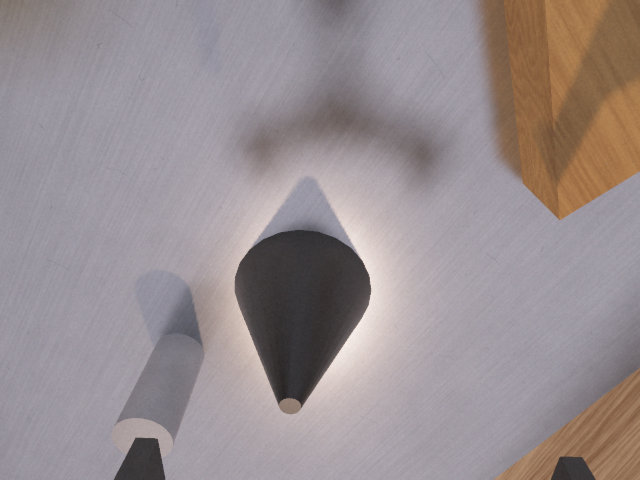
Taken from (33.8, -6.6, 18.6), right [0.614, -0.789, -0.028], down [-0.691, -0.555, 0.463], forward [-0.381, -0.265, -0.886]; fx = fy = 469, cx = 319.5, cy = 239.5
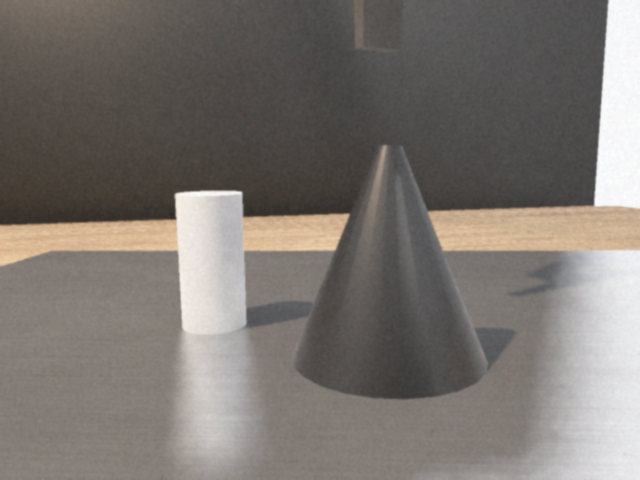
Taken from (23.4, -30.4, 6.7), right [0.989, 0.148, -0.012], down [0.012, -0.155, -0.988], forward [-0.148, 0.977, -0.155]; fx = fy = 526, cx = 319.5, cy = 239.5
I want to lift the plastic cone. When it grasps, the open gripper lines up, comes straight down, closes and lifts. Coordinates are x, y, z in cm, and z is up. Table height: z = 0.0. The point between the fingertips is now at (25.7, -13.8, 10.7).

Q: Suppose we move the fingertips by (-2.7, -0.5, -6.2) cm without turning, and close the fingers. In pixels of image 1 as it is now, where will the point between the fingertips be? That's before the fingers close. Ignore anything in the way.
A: (316, 370)

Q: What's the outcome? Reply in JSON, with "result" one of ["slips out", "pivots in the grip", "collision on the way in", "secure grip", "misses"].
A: {"result": "secure grip"}
